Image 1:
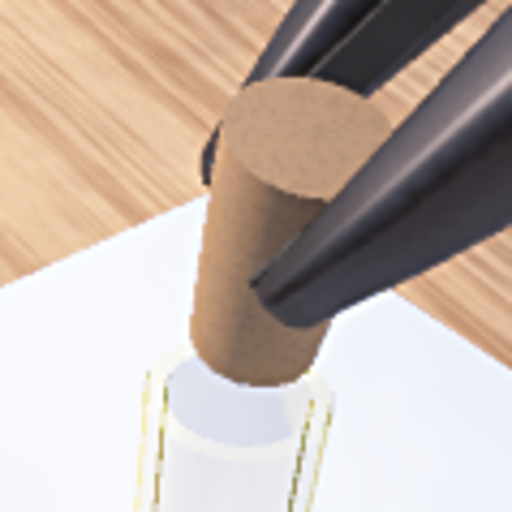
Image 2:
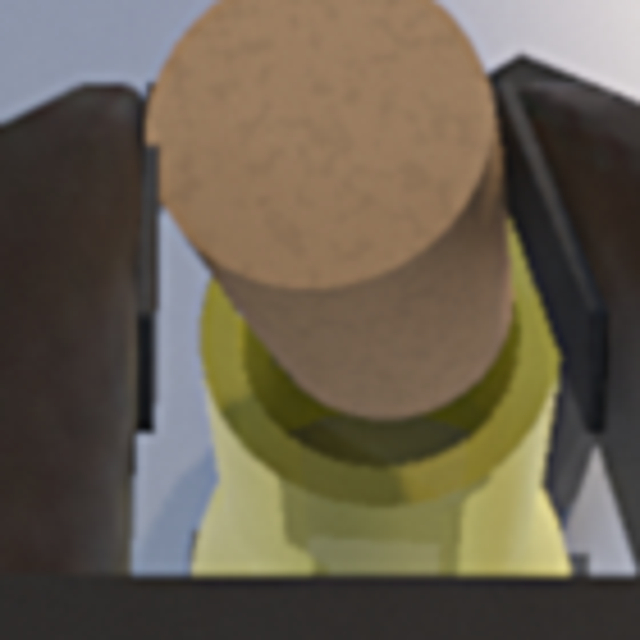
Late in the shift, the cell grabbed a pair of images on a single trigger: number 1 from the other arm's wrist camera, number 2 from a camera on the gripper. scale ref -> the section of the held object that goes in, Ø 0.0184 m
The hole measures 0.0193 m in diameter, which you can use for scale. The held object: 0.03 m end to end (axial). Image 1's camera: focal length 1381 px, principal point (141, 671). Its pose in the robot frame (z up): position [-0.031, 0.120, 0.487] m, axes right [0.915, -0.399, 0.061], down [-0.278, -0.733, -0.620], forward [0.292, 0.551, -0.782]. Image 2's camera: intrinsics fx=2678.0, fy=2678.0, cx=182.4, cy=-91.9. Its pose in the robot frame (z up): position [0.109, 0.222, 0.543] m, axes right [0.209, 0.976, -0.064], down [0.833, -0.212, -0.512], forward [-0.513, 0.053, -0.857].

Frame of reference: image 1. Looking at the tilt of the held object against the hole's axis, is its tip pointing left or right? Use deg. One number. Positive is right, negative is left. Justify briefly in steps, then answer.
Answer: Tip at (253, 338)
20 mm back along its center line: (291, 209)
If it were straight, that would be at (275, 194)
The difference has a component of 17.6 px right
At about 8.94 px/mm, that's 17.6 / 8.94 = 2.0 mm
Its back end leans asin(2.0 / 20) = 6° that way, so its tip points left
=> -6

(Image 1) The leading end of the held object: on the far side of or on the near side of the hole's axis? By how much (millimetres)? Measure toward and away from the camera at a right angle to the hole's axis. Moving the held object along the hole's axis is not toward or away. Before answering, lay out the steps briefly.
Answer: Image 1: tip at (253, 338), hole at (238, 395)
Image 2: tip at (388, 296), hole at (378, 331)
Let g be the gap along the axis, d the offset away from image 1's camera, and s the offset to the right in image 1
s ≈ 0.7 mm
In image 1 it looks 7.1 mm out along the axis: 0.77 g + 0.64 d = 7.1
In image 2 it looks 0.6 mm across the axis (right is positive): 0.95 d - 0.31 s = 0.6
Solving: g = 8.5 mm, d = 0.9 mm
=> far side, 0.9 mm

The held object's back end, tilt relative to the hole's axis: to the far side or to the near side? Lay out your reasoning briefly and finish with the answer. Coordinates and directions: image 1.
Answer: If it were straight, the held object would be seen about 53° from end-on
It's seen about 47° from end-on
Its back end leans 53 - 47 = 6° to the near side, so its tip points to the far side
=> near side

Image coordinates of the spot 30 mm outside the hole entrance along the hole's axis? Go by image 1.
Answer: (270, 185)

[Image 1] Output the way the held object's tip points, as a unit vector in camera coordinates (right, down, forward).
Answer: [-0.14, 0.51, 0.85]

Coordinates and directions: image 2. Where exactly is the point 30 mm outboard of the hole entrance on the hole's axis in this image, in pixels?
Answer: (377, 138)

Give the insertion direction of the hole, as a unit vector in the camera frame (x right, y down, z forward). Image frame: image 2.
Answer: [0.06, 0.51, 0.86]

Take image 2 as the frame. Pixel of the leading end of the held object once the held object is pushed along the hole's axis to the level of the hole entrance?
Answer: (387, 345)

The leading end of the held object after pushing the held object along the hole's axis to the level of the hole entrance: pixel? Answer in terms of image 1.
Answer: (245, 391)
